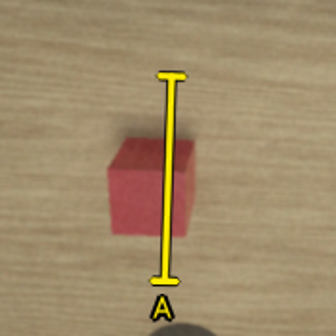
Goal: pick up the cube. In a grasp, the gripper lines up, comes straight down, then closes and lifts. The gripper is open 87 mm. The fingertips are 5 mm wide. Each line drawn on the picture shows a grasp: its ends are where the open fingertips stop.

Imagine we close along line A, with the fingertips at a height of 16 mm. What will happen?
It's held firmly, and lifts cleanly.
